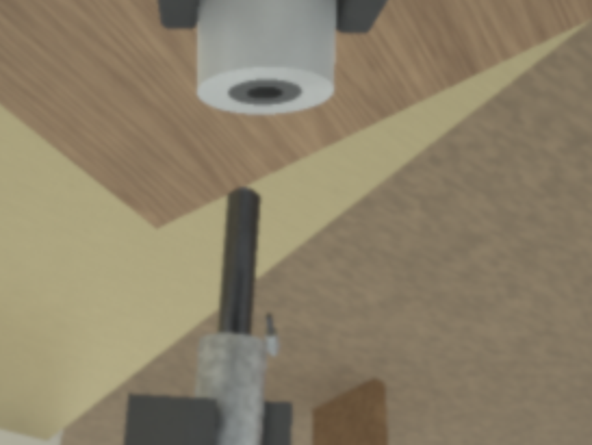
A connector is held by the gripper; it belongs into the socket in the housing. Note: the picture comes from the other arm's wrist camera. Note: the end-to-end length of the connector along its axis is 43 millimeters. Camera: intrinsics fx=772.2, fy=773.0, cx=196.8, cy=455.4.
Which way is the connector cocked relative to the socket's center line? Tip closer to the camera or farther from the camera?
farther
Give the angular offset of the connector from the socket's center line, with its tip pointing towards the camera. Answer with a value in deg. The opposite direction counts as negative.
-14
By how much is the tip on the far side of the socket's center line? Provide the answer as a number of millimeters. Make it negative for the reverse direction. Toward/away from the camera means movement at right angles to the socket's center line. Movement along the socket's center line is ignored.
-3.0
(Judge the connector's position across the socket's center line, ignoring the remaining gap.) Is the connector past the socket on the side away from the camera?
No
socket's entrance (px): [264, 92]
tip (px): [244, 192]
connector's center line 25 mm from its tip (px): [229, 403]
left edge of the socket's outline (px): [246, 92]
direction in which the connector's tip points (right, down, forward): [0.08, -0.99, 0.11]
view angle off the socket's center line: 72°
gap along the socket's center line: 12.0 mm
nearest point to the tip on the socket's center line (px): [262, 197]
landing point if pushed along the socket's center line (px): [246, 83]
